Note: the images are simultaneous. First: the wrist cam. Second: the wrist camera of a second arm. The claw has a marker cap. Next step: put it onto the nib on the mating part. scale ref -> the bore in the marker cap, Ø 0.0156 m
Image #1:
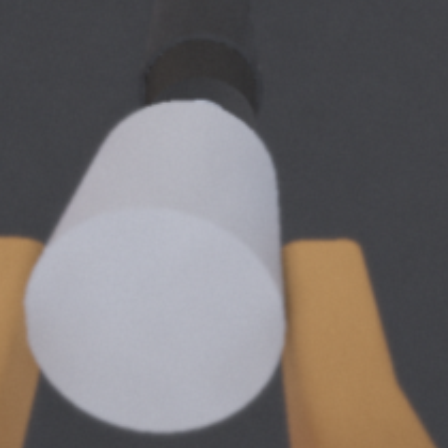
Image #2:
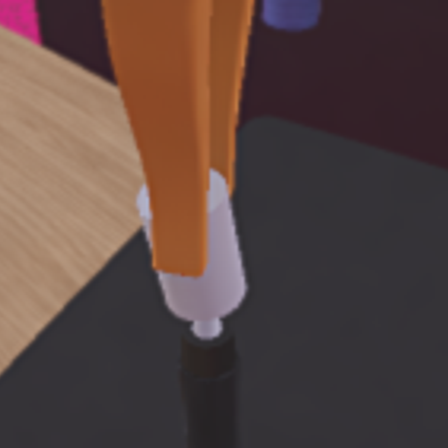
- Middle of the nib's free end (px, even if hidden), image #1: (200, 156)
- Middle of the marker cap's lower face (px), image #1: (184, 188)
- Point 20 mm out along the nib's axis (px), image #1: (198, 254)
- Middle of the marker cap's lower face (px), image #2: (205, 291)
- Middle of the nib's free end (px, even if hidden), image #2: (206, 307)
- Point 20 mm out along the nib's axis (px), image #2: (203, 243)
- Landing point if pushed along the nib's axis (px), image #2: (206, 312)
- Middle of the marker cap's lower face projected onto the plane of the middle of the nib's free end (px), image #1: (185, 159)
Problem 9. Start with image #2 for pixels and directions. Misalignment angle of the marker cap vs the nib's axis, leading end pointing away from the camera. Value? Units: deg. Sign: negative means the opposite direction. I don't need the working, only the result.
1
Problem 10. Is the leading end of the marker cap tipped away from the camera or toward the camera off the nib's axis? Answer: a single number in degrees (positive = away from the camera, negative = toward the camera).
1
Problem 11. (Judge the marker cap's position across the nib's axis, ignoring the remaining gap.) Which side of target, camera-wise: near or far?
Near.
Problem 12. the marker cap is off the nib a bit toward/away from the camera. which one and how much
toward, 1.6 mm
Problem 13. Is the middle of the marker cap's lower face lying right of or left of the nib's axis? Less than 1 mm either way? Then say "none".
none
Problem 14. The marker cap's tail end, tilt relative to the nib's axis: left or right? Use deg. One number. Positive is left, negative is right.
8
